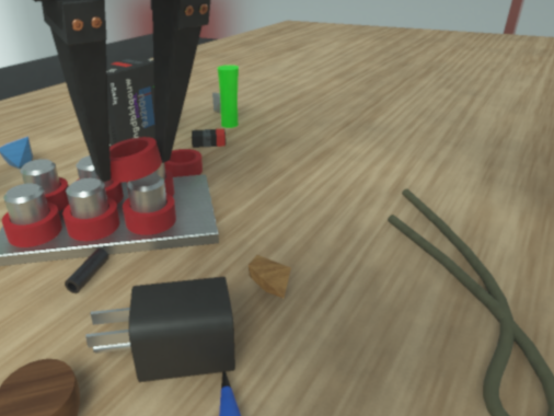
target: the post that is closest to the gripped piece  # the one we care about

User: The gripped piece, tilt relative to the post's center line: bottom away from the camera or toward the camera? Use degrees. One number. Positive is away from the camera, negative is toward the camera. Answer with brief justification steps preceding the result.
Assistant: If it were straight, the gripped piece would be seen about 65° from end-on
It's seen about 68° from end-on
Its rear end leans 68 - 65 = 3° away from the camera, so its bottom points toward the camera
Final answer: -3

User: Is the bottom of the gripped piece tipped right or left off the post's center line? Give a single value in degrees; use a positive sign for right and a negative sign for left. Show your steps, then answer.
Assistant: Bottom at [135, 169]
10 mm back along its center line: [130, 153]
If it were straight, that would be at [133, 153]
The difference has a component of 2.7 px left
At about 1.75 px/mm, that's 2.7 / 1.75 = 1.5 mm
Its rear end leans asin(1.5 / 10) = 9° that way, so its bottom points right
Final answer: 9

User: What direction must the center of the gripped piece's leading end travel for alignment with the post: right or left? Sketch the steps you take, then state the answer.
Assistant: Bottom at [135, 169], post at [145, 179]
Gap along the axis ≈ 8.9 mm
Pushed straight on, it lands at [137, 182]
Its miss has a component of 8.3 px left
Scale that way ≈ 1.68 px/mm
Offset = 8.3 / 1.68 = 4.9 mm
Final answer: right

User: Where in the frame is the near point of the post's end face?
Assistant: [146, 186]

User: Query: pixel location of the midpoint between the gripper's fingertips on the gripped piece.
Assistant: [134, 167]

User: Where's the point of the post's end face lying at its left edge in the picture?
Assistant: [130, 181]

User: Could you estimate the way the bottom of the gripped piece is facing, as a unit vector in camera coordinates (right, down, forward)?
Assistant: [0.19, 0.85, 0.48]

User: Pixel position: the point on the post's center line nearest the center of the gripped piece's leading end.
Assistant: [143, 166]

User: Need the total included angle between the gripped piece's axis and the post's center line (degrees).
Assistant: 9°

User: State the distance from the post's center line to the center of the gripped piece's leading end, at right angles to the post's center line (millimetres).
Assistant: 5.4 mm
